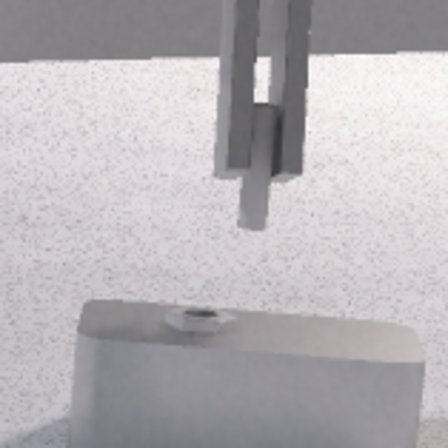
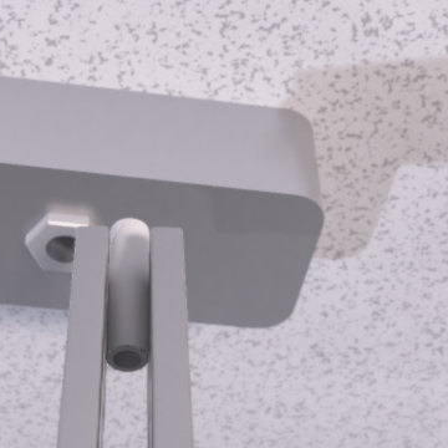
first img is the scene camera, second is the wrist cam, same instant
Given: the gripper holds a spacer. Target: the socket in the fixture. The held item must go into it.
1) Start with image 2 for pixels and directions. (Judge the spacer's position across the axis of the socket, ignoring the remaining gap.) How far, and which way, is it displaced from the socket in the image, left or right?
11.0 mm right
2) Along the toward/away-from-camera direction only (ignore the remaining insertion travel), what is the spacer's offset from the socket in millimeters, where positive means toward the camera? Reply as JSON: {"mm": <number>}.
{"mm": 19.8}
